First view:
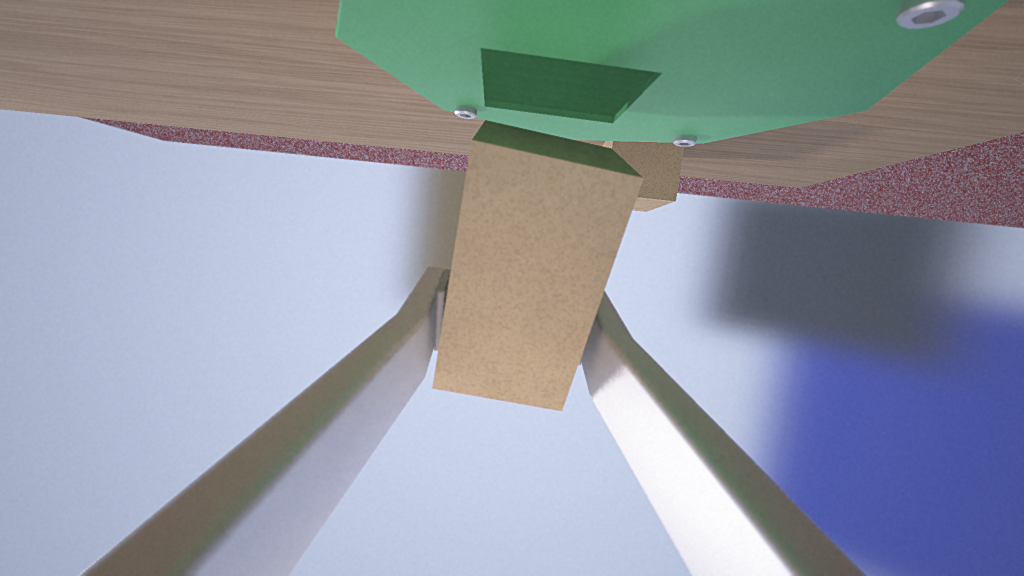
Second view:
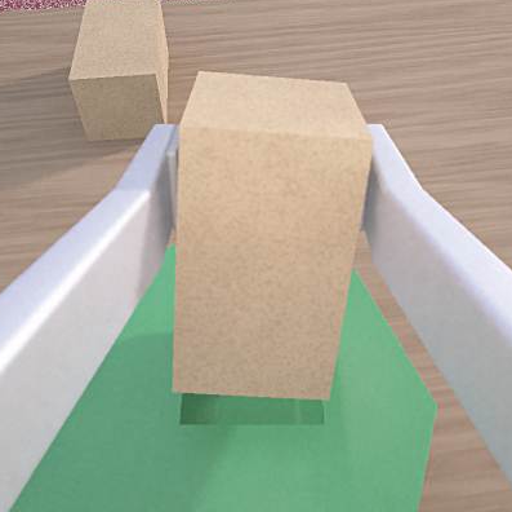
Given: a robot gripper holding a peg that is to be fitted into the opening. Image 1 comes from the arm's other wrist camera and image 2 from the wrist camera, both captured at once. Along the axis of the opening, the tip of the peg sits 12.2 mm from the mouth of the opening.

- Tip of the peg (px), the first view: (553, 144)
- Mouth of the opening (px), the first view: (558, 92)
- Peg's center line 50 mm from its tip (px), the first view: (509, 325)
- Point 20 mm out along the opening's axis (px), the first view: (548, 180)
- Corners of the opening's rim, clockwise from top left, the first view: (480, 47), (662, 72), (612, 123), (484, 106)
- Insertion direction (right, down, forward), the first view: [0.11, -0.99, -0.10]
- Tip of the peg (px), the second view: (252, 339)
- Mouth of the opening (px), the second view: (252, 353)
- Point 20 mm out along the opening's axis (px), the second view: (251, 316)
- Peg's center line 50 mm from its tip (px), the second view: (269, 155)
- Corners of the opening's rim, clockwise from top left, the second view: (193, 294), (315, 294), (324, 424), (179, 424)
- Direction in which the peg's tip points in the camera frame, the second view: [-0.09, 0.92, 0.39]
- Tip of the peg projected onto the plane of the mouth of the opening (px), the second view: (252, 361)
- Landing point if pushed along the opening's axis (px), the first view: (560, 89)
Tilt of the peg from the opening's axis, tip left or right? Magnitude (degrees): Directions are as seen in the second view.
Left, 6 degrees
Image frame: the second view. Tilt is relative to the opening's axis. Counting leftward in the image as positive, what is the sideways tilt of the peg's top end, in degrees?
-6°
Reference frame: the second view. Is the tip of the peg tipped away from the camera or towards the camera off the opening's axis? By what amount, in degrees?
Towards, 21 degrees
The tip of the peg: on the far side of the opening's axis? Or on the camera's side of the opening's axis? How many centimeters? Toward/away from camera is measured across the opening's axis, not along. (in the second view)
Camera's side, 0.19 cm
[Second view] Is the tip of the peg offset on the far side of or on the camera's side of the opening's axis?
Camera's side
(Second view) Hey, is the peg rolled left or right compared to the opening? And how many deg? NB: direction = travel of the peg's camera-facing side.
0 degrees
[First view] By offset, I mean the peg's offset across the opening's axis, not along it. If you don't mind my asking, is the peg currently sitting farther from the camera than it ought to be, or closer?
closer
